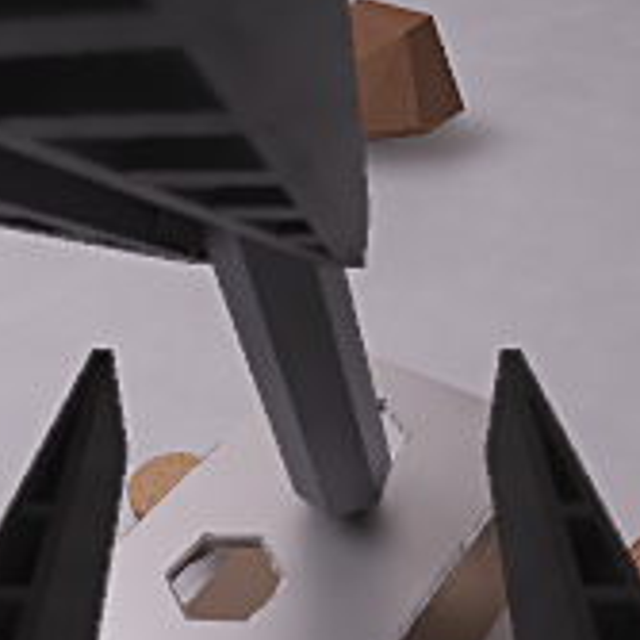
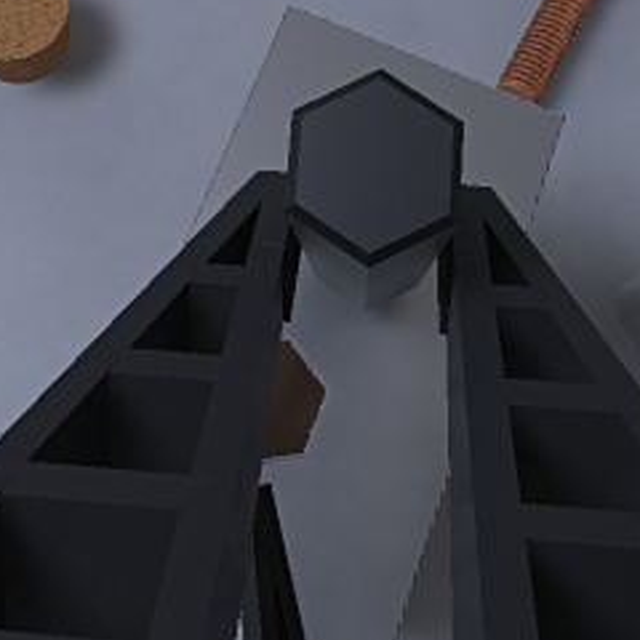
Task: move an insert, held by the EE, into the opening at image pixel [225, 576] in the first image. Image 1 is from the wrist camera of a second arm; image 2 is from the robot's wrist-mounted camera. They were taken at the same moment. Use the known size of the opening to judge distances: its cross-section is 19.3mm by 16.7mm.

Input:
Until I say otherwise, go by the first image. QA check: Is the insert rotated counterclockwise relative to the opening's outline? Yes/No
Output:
Yes
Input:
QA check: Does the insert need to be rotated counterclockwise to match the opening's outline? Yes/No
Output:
No
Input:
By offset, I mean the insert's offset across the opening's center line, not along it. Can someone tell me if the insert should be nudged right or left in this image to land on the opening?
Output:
It should be nudged left.
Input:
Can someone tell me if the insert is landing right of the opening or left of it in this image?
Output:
It's landing right of it.
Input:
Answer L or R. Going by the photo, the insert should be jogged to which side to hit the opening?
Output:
L
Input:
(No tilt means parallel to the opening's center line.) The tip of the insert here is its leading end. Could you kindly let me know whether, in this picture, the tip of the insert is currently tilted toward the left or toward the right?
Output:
The tip is tilted toward the right.
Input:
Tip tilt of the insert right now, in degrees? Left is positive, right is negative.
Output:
-9.4°
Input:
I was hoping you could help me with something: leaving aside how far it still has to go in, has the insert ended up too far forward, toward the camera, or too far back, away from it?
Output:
back
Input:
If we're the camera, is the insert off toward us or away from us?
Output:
away from us
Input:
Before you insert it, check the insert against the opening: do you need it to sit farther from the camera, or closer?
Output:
Closer
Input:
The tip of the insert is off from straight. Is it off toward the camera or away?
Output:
away
